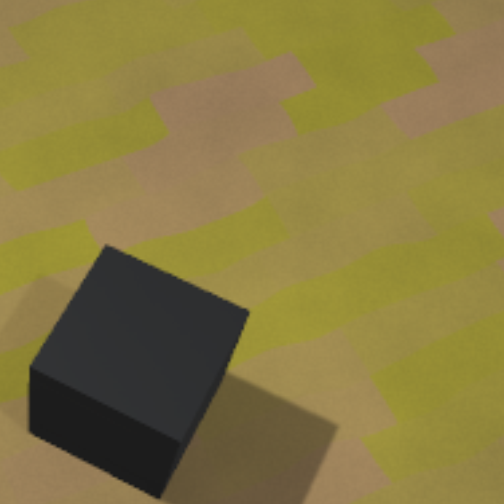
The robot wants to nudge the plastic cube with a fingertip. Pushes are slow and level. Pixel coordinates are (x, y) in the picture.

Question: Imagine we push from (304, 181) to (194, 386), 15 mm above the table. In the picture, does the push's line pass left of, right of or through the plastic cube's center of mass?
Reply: Right of it

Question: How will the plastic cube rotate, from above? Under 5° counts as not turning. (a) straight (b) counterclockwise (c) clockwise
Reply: c
